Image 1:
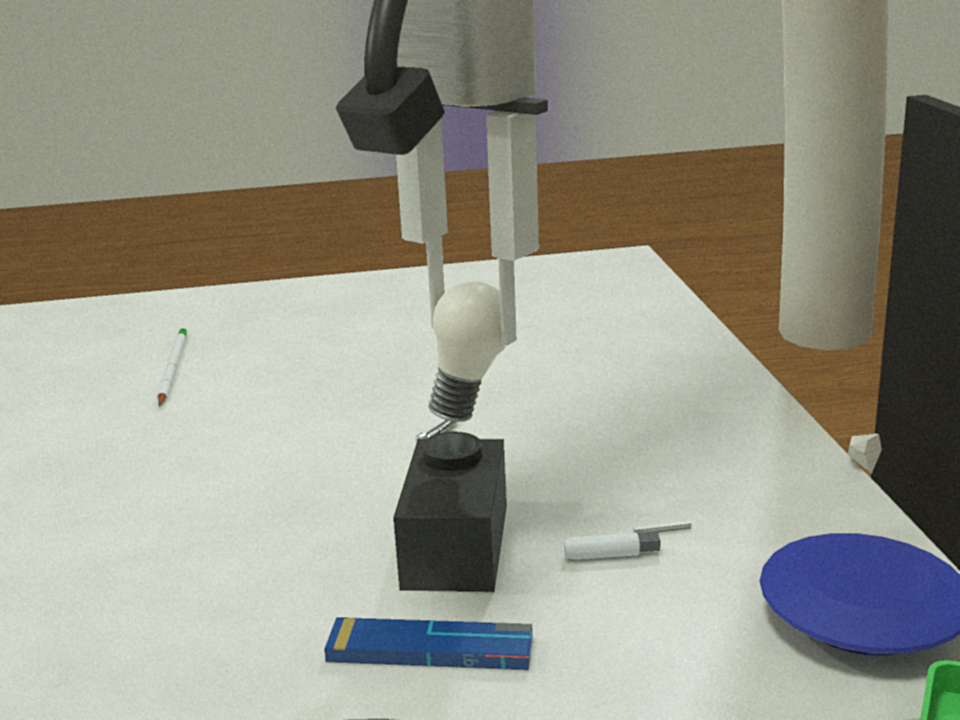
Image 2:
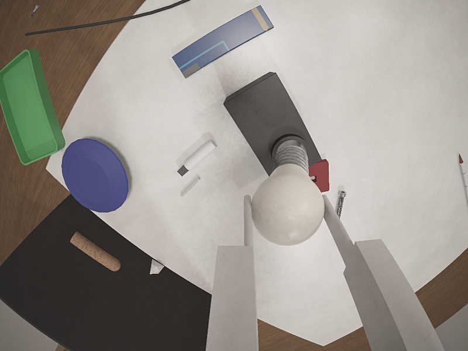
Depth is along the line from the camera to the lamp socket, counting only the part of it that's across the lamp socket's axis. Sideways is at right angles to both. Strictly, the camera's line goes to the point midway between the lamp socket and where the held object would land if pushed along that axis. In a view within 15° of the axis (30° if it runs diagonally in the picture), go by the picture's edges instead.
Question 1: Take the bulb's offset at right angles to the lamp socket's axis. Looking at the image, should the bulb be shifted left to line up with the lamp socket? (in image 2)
No
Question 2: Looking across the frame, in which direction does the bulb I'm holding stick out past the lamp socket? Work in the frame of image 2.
To the left.
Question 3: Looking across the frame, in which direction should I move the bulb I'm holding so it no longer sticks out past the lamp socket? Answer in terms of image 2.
To the right.
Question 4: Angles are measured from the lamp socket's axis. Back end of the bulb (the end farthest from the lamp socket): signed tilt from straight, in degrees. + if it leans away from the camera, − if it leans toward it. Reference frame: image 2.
5°
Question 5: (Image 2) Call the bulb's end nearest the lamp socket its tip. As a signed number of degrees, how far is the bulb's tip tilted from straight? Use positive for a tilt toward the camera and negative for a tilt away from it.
+5°
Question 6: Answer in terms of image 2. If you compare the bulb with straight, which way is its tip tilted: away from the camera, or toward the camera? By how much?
Toward the camera, 5 degrees
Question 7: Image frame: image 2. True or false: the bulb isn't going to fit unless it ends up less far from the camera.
False
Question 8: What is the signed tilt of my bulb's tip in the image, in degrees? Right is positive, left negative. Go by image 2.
16°
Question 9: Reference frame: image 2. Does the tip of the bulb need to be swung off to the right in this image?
No.
